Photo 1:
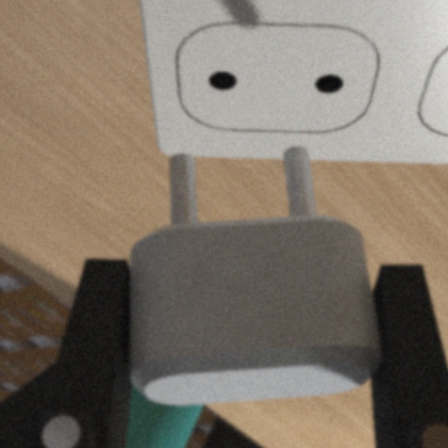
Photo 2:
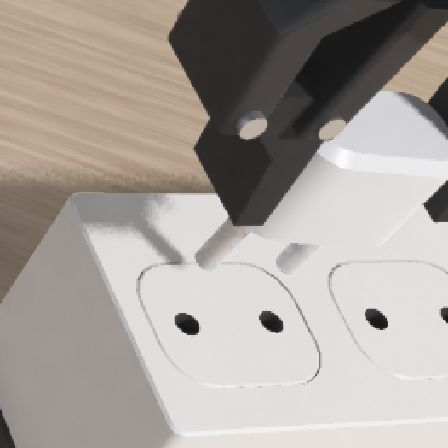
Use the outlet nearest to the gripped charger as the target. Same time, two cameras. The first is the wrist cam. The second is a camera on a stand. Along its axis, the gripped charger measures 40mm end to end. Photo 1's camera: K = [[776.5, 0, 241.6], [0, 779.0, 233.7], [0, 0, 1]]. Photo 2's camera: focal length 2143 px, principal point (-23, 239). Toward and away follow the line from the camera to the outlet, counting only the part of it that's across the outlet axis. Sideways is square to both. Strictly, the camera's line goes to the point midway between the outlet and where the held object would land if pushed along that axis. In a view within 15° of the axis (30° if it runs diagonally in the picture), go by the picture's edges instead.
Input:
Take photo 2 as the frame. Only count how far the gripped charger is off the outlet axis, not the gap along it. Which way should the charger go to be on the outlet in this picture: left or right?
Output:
right

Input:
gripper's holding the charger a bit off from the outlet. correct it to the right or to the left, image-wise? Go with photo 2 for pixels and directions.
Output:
to the right

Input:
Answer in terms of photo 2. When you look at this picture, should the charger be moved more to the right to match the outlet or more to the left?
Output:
right

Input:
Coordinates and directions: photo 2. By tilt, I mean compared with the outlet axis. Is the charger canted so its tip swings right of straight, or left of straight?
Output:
Left

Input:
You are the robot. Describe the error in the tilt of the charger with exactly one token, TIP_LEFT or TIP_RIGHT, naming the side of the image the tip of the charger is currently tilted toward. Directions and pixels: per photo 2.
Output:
TIP_LEFT

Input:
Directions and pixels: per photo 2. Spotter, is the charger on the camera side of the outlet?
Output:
Yes
